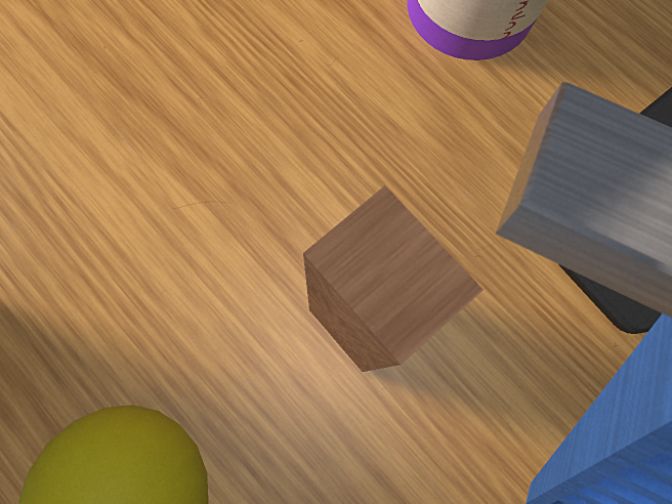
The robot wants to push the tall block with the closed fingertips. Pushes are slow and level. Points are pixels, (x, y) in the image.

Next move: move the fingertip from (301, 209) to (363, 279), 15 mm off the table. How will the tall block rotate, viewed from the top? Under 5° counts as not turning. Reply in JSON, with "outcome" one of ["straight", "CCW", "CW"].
{"outcome": "CW"}
